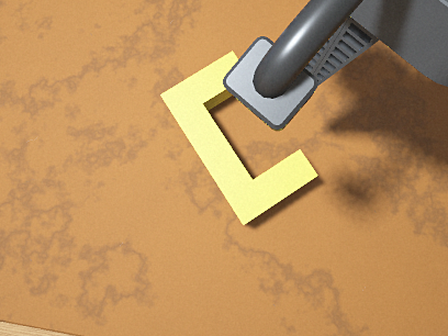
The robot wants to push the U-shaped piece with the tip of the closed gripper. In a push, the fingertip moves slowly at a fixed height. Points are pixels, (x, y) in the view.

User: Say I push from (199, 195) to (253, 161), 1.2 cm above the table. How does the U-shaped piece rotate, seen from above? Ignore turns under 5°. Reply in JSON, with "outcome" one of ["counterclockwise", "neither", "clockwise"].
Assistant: {"outcome": "counterclockwise"}

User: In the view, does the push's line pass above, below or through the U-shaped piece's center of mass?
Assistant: Below it

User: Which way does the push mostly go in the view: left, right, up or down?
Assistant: right
